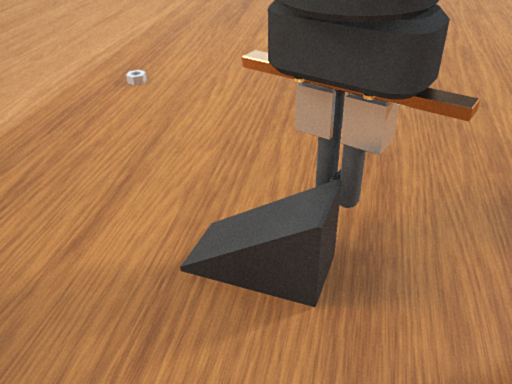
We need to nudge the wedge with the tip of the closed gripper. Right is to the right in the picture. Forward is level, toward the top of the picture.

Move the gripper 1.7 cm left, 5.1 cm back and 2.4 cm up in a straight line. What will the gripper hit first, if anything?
The wedge
